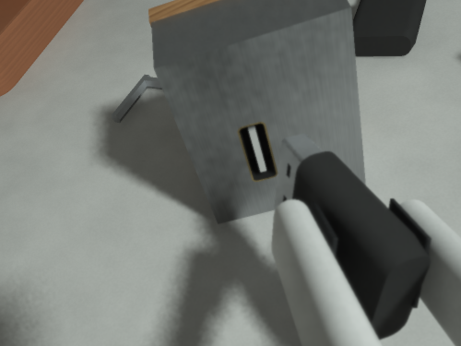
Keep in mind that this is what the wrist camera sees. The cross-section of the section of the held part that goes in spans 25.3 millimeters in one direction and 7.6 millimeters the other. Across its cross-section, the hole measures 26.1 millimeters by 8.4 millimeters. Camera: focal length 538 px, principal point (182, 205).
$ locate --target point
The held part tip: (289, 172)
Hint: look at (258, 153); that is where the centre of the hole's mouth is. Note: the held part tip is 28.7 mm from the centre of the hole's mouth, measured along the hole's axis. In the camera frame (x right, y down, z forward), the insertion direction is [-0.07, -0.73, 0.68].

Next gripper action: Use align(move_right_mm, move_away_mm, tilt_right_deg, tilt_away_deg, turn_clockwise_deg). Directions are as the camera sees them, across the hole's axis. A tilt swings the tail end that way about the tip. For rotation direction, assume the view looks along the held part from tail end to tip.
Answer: align(-7.7, 16.7, -17, 2, -17)
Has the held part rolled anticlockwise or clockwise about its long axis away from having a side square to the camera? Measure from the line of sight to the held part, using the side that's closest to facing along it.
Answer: Clockwise
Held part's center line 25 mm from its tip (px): (336, 228)
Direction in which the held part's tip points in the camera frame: [-0.33, -0.61, 0.72]
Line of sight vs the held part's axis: 48 degrees
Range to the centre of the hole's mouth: 19.0 cm
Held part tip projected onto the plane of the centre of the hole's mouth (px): (271, 110)
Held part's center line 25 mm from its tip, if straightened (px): (308, 240)
